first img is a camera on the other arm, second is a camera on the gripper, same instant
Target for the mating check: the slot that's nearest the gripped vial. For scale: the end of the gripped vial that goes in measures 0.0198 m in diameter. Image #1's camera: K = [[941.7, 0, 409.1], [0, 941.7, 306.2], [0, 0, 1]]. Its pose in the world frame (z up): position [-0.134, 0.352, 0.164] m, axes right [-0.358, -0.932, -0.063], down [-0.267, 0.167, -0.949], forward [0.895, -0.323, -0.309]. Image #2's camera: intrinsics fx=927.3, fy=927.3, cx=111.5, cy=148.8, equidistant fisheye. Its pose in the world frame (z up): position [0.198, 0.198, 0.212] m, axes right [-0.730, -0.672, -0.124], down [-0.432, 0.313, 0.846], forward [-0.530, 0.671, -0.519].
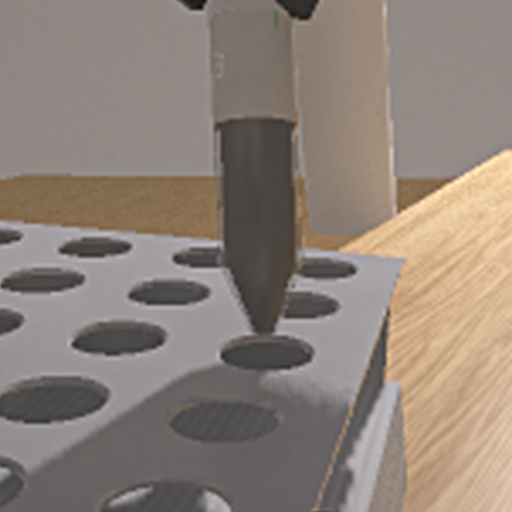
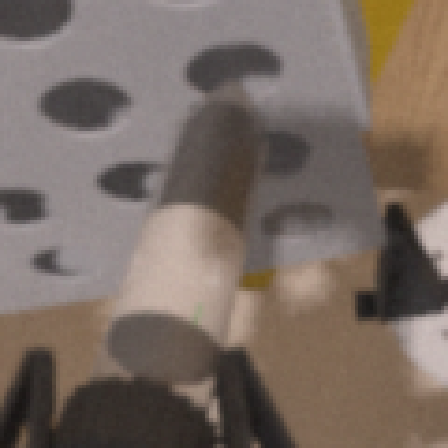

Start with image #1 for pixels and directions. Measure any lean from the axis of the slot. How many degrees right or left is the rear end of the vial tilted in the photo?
4° left.

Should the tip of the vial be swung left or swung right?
It should be swung left.

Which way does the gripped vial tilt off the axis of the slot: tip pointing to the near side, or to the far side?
Near side
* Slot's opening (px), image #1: (266, 351)
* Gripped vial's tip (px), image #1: (264, 337)
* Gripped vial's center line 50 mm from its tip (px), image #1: (255, 127)
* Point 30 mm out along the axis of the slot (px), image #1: (269, 229)
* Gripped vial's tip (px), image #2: (233, 89)
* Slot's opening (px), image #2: (234, 75)
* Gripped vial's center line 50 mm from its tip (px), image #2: (192, 245)
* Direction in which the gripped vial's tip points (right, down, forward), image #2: [0.25, -0.62, 0.74]
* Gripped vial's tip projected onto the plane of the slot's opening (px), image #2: (232, 76)
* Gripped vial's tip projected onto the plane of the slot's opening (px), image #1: (264, 351)
